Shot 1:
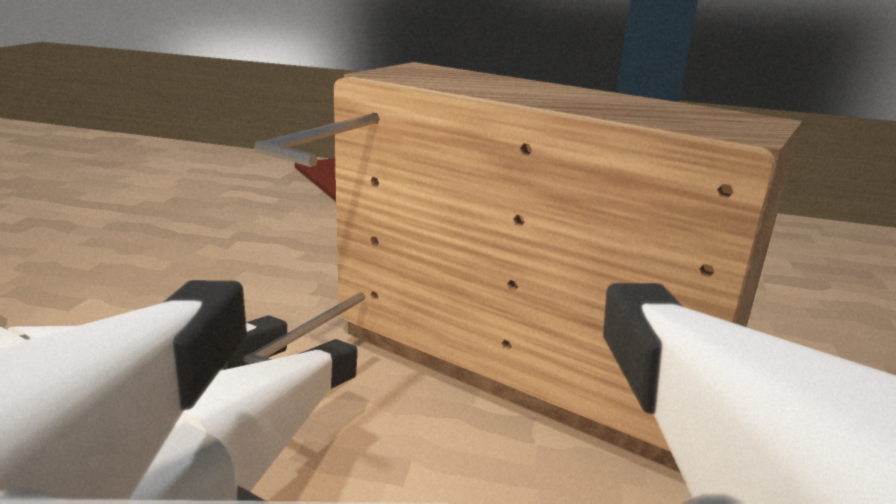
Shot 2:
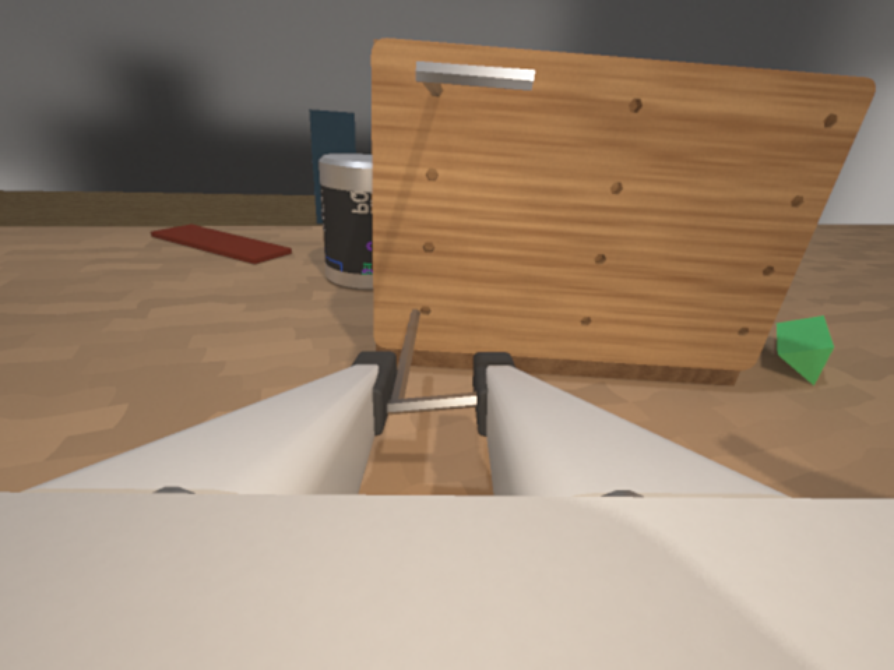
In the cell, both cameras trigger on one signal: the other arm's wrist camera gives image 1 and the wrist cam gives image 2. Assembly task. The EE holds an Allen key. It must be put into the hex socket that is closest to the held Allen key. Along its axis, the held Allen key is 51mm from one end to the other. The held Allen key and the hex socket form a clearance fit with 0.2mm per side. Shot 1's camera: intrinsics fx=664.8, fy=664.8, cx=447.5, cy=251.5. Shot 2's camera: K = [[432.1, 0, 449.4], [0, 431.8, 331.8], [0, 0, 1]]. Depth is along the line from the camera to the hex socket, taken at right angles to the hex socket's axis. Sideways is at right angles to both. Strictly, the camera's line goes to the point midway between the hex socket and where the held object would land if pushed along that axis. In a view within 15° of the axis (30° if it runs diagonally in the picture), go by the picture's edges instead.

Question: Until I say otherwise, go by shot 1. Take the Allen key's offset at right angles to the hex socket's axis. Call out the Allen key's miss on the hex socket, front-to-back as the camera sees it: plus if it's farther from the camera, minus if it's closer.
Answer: +2.0 mm
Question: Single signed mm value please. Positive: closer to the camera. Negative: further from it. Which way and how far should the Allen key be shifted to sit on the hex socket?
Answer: 2.0
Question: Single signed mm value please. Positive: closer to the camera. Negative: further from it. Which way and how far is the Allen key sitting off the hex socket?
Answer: -2.0
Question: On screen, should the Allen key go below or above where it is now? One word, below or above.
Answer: below
